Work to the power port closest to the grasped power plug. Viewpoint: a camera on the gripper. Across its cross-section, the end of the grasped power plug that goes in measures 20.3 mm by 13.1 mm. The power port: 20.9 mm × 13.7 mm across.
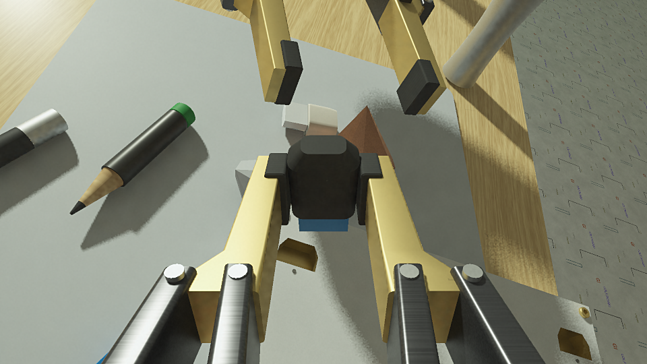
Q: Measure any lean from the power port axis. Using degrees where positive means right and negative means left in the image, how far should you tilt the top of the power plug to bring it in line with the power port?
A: 17.6°
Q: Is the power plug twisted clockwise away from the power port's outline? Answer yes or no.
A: No
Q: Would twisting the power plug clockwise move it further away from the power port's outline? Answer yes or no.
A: No
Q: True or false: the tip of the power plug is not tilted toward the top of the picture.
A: True
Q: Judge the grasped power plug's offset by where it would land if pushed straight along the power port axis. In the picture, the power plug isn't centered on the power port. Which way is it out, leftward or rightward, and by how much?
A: Rightward, 1.1 mm
